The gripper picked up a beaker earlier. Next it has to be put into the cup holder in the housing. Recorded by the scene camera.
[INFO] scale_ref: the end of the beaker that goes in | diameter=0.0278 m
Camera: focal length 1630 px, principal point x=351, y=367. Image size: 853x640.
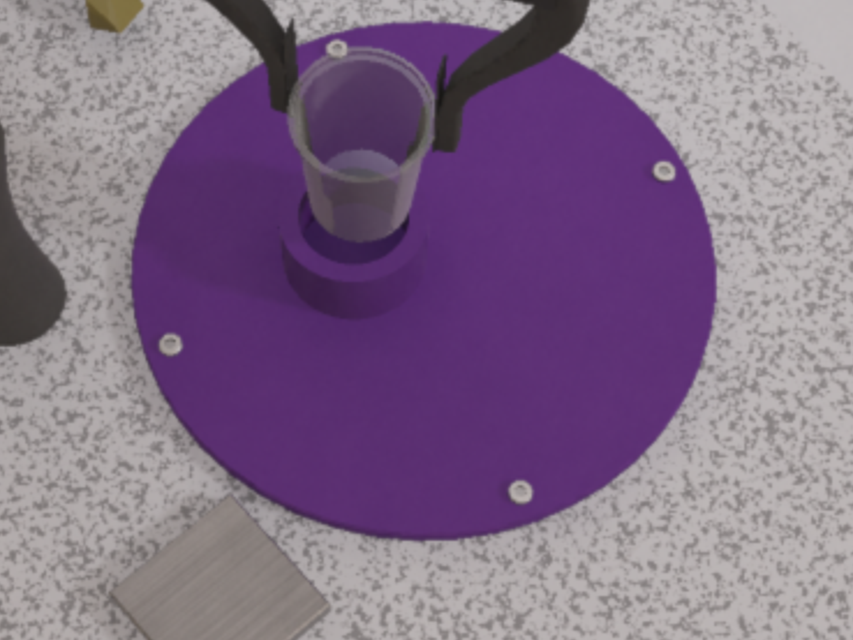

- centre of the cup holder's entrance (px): x=353, y=215
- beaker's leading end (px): x=360, y=194
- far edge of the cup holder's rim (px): x=352, y=167
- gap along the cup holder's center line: 11.6 mm
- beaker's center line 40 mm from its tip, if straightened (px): x=358, y=111
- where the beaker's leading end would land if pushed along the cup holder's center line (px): x=361, y=216

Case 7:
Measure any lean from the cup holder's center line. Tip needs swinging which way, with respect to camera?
Toward the camera.

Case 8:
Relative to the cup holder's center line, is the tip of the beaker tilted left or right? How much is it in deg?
left, 0.9 degrees
